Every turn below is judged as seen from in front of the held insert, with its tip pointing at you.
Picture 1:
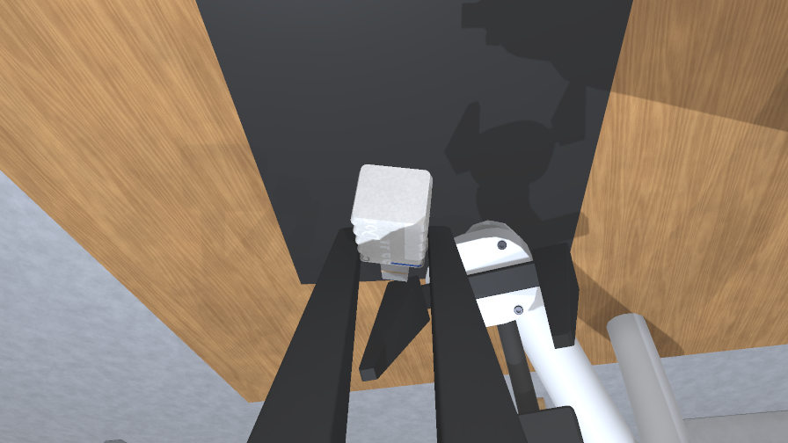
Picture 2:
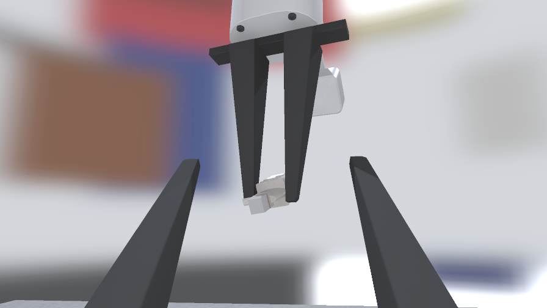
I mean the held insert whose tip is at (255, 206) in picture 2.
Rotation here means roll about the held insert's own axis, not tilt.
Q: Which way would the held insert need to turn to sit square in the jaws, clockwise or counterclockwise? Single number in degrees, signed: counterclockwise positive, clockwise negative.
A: -7
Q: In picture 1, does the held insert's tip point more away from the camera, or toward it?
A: away
